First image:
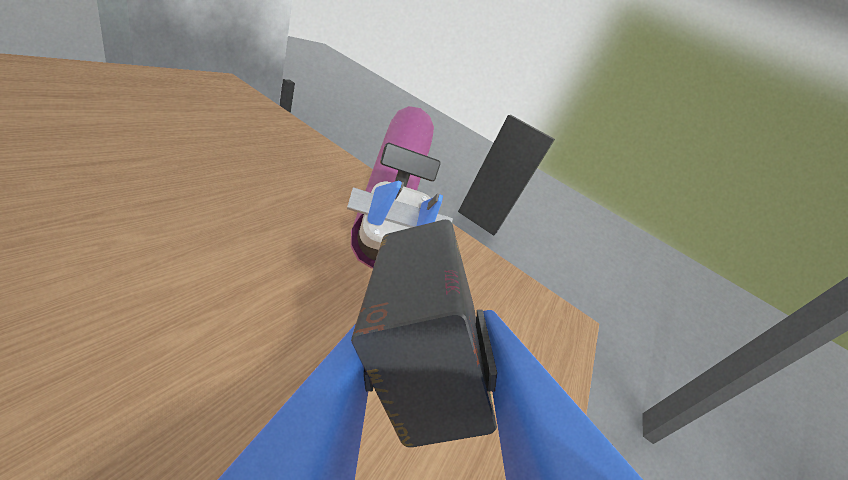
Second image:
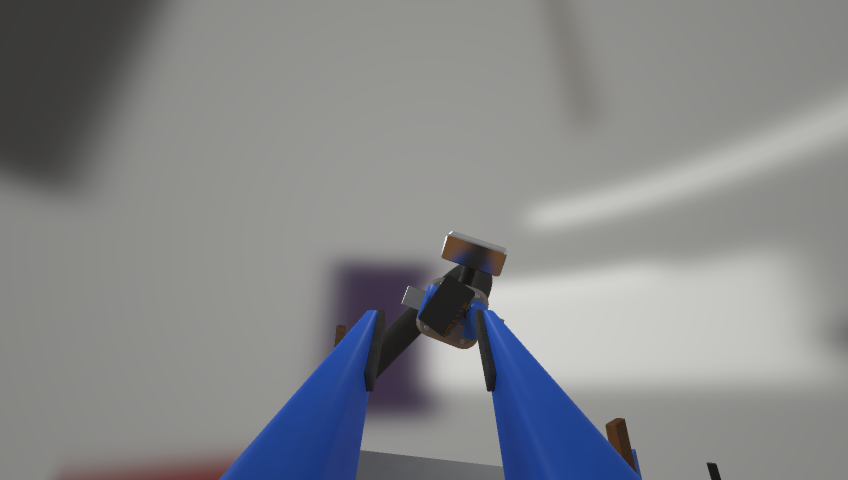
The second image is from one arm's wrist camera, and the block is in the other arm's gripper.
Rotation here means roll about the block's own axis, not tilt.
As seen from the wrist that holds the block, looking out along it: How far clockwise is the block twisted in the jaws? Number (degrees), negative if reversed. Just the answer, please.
-15
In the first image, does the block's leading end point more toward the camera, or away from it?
away
